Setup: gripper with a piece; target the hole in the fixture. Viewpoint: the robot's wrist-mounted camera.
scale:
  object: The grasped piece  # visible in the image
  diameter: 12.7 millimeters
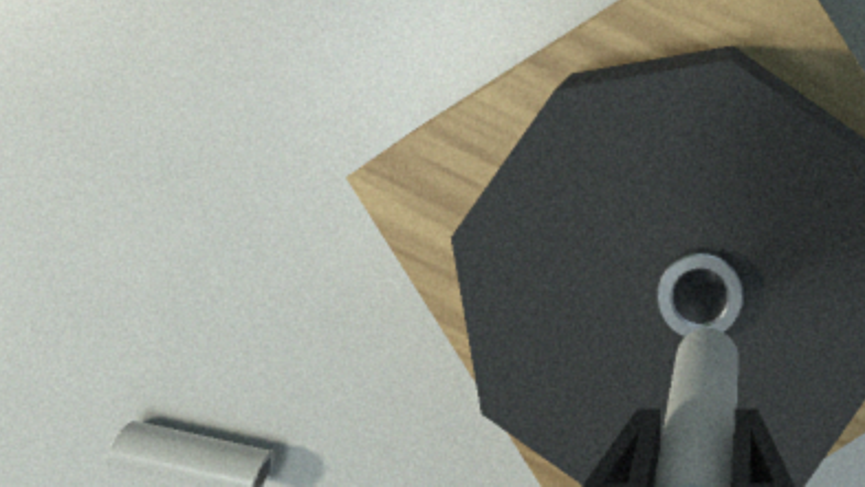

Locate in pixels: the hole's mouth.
[699, 297]
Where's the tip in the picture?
[707, 359]
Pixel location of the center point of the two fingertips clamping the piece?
[697, 440]
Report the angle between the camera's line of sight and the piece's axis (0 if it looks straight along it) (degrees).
29.1°
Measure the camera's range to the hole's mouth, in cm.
22.1 cm
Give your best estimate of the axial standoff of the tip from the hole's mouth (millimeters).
28.0 mm
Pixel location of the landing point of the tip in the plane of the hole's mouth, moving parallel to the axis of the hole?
[714, 293]
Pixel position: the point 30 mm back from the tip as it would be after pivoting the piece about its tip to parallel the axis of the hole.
[696, 458]
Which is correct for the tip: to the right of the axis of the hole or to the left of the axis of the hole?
Right
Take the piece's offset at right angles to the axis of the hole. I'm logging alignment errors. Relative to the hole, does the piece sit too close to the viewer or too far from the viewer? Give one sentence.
It sits too close to the viewer.
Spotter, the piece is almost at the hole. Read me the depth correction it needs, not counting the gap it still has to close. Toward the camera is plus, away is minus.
-1.4 mm
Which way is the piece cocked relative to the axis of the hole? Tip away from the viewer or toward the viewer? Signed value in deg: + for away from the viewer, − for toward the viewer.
0.0
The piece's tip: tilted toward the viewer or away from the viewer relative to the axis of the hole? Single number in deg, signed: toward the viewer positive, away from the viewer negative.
0.0
